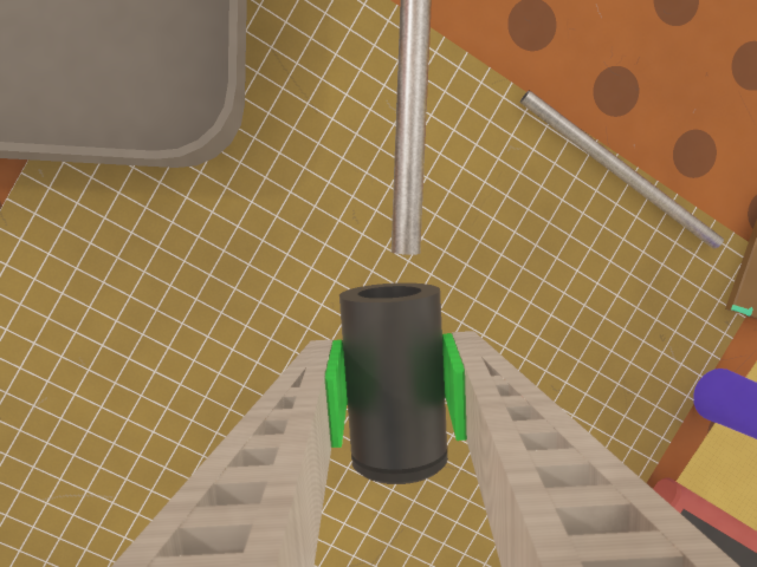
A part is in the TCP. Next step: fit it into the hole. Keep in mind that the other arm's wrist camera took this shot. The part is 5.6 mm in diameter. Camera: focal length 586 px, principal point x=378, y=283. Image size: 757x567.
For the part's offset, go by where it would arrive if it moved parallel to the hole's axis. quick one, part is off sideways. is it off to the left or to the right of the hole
to the right
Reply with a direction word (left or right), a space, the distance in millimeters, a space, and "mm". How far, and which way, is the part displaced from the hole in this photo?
right 3.5 mm
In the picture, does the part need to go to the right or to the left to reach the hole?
It needs to go to the left.
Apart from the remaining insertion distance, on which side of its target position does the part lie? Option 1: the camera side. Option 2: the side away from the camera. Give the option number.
2
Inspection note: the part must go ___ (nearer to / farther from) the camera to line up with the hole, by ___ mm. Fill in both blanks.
Nearer to, 3.9 mm
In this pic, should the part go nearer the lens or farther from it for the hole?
Nearer
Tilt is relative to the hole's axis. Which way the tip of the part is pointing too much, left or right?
It points too much to the left.
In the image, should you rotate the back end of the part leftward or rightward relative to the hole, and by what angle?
Leftward, 5°
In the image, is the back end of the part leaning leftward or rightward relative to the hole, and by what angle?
Rightward, 5°
